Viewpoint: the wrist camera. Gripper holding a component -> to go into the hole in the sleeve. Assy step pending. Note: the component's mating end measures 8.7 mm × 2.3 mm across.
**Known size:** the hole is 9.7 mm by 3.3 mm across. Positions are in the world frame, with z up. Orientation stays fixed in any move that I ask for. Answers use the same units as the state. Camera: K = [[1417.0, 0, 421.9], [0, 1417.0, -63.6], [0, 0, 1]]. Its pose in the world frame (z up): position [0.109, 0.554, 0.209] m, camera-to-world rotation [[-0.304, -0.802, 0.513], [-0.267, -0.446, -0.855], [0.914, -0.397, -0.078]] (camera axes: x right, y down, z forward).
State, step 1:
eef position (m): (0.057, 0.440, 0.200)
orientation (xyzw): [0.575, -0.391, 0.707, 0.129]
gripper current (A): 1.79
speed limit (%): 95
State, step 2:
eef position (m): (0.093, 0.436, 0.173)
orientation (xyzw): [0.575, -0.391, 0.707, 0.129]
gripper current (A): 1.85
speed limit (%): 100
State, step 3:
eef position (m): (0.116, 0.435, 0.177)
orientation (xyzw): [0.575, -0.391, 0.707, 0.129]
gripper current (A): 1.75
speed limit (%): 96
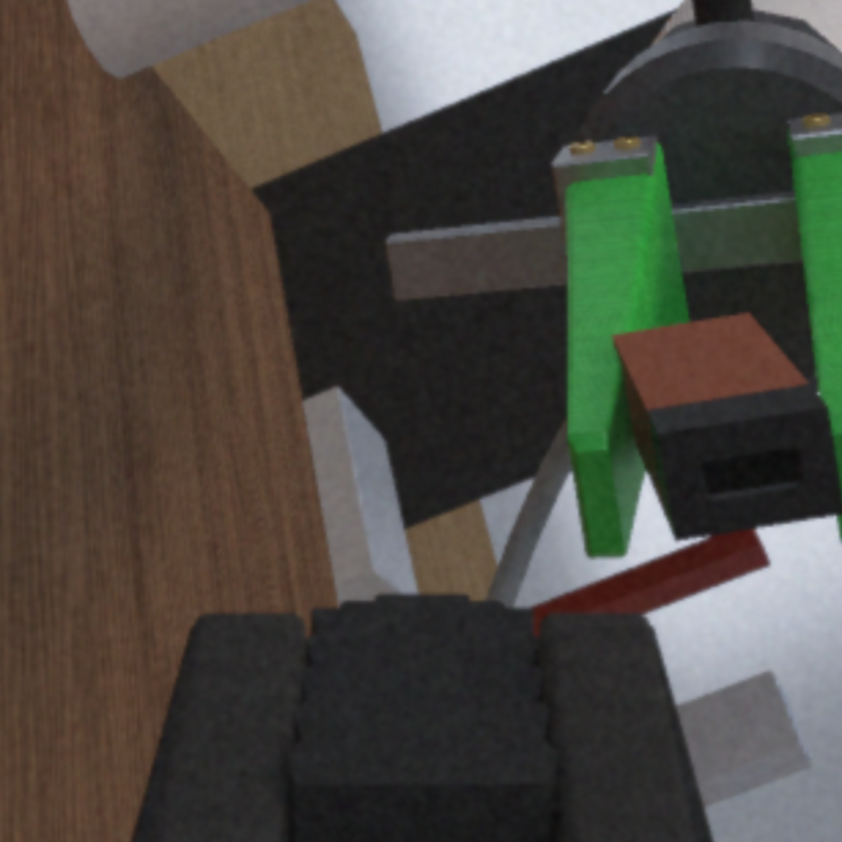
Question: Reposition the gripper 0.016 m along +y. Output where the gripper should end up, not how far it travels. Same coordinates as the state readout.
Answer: (0.116, 0.451, 0.177)
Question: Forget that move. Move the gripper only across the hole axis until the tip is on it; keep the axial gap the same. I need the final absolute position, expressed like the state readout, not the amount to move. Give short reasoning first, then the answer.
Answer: Now at (0.116, 0.435, 0.177)
Move by (-0.005, -0.006, 0.033)
x: 0.116 - 0.005 = 0.111
y: 0.435 - 0.006 = 0.429
z: 0.177 + 0.033 = 0.210
=> (0.111, 0.429, 0.210)
